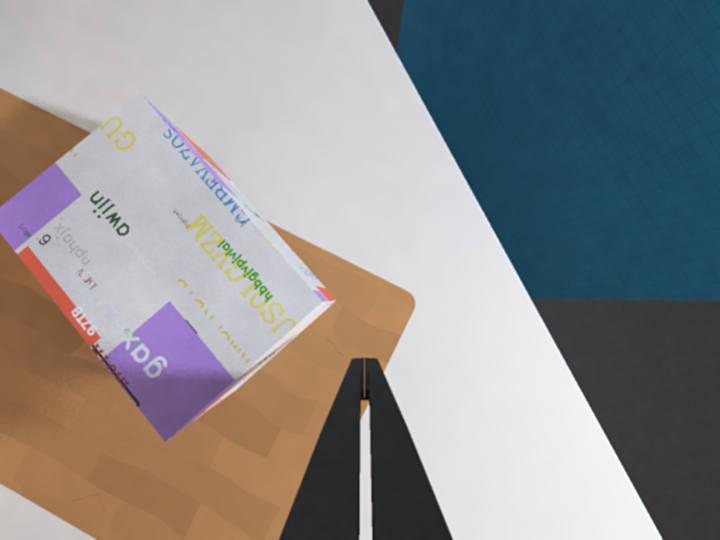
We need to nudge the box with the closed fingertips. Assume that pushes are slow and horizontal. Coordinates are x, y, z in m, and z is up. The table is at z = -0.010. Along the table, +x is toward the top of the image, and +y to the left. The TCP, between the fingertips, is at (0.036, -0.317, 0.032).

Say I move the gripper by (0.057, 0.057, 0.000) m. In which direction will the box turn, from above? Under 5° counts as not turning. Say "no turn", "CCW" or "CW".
CCW
